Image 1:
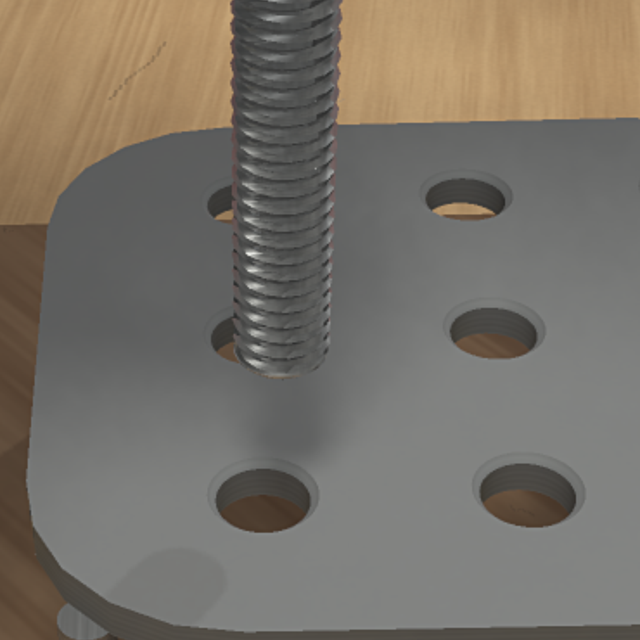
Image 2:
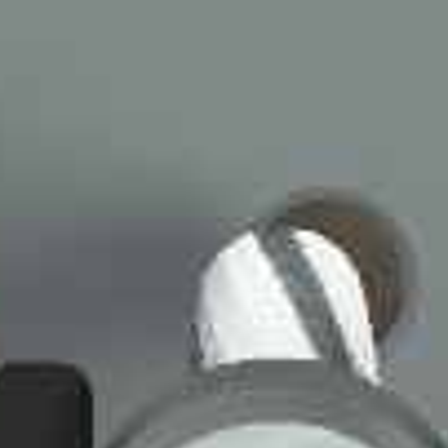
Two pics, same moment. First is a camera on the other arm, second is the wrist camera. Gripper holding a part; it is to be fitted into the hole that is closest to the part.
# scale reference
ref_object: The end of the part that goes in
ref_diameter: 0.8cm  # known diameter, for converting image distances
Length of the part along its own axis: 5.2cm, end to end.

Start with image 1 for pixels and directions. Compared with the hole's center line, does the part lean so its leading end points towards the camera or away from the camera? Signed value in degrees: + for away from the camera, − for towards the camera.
1

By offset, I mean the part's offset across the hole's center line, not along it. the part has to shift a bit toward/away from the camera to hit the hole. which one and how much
toward, 1.6 mm
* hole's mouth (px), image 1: x=263, y=494
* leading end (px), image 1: x=281, y=350
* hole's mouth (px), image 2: x=325, y=284
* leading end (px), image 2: x=280, y=312
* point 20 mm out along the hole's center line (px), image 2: x=319, y=356
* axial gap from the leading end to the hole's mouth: 14.4 mm
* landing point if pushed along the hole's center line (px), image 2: x=288, y=264
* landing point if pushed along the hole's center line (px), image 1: x=279, y=481
